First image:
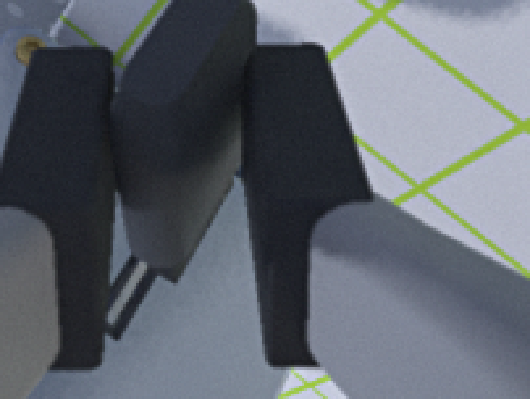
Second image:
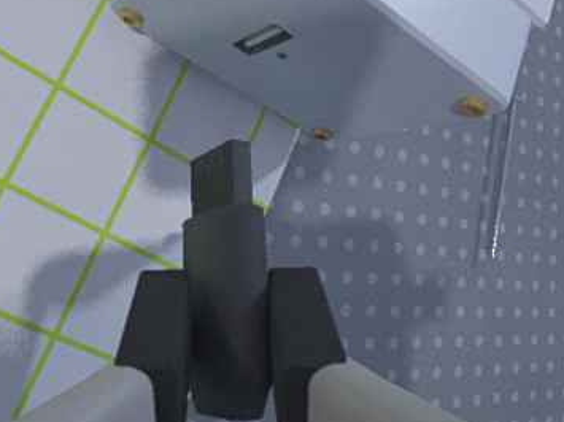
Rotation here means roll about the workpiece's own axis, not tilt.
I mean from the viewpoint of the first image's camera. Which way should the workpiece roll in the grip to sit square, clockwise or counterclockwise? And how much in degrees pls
Counterclockwise, 31.3°
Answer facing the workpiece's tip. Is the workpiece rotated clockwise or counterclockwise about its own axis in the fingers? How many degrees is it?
Counterclockwise, 31.3°
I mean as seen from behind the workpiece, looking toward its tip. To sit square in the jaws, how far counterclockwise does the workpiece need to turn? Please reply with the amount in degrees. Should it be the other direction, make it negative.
31.3
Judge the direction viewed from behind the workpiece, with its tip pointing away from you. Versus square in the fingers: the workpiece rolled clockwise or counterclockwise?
Clockwise
